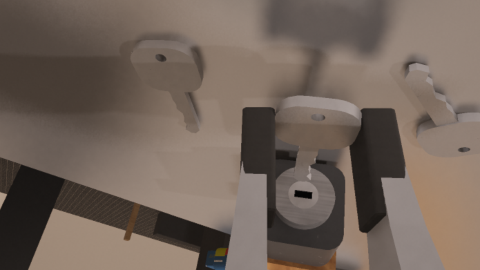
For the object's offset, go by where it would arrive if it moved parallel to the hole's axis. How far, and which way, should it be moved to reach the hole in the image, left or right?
1.9 mm right
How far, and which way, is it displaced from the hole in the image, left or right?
1.9 mm left
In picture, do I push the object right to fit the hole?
Yes
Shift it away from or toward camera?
Toward
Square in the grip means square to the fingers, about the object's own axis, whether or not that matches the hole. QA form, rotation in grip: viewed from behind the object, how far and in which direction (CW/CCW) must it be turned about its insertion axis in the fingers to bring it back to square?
8° CCW
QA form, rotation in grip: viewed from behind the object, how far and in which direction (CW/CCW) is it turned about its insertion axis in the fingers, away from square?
8° CW
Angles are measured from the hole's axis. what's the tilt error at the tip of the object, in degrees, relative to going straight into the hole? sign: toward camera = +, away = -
-2°
